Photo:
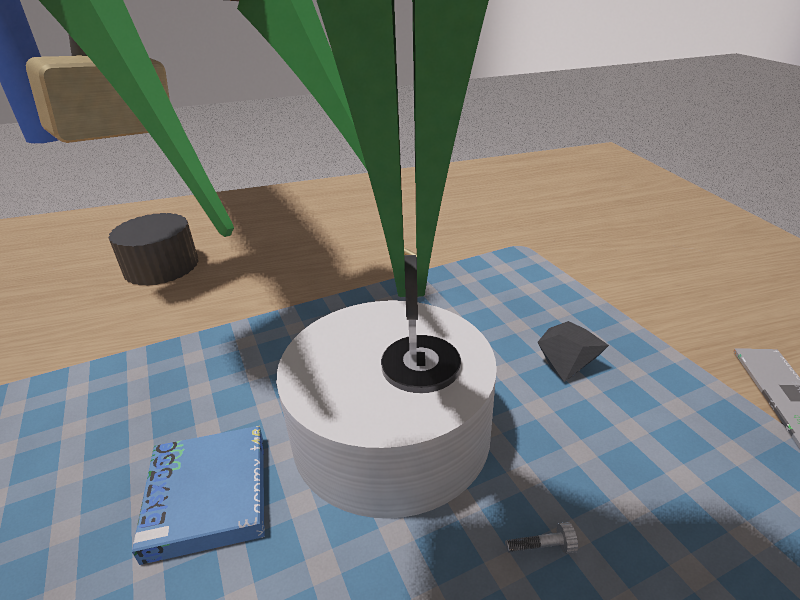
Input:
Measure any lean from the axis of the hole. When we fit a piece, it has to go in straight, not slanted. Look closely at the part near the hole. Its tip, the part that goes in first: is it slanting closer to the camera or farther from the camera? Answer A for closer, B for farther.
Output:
B
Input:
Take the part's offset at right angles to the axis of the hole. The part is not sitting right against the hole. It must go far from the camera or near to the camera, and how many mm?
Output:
Near to the camera, by 2 mm.
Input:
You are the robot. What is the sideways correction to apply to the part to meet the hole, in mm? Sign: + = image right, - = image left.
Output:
+3 mm
